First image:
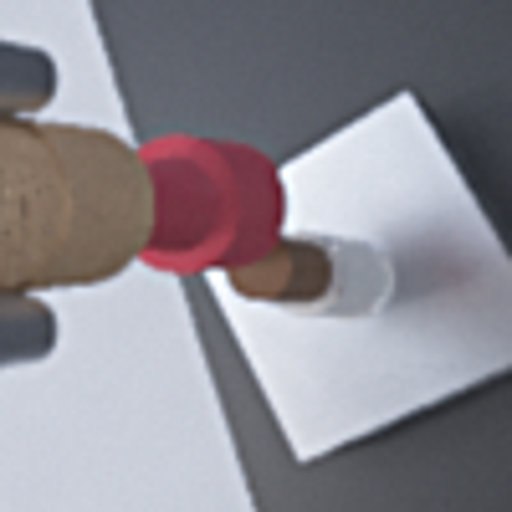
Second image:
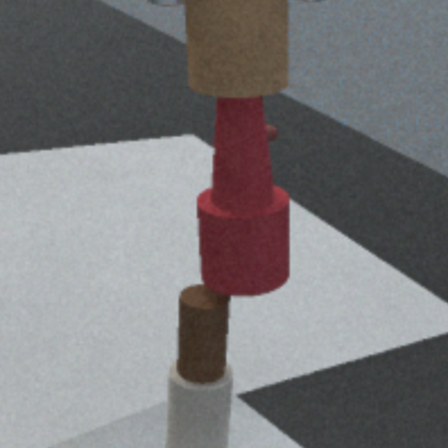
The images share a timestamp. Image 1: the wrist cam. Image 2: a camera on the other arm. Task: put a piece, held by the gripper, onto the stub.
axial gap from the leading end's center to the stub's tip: 4 mm
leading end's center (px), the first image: (228, 205)
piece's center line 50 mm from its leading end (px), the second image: (239, 99)
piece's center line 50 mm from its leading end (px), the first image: (96, 205)
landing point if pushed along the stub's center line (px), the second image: (244, 288)
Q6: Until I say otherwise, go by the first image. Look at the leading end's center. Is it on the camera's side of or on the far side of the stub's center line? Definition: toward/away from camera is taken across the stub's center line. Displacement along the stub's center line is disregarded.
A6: far side
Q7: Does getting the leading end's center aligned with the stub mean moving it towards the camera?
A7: yes
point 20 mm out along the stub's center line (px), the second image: (208, 229)
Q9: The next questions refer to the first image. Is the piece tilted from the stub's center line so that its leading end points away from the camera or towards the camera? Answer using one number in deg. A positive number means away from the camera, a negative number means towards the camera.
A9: 0.9
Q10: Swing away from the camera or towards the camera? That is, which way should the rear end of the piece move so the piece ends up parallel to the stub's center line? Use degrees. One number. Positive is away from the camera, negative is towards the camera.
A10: 0.9
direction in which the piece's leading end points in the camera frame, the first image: [0.59, 0.00, 0.81]
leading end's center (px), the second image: (245, 275)
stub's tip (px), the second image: (204, 296)
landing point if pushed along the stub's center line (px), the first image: (236, 207)
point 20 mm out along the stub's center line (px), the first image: (212, 260)
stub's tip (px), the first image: (256, 266)
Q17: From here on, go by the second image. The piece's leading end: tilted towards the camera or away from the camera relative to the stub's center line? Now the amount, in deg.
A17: away, 0.9°
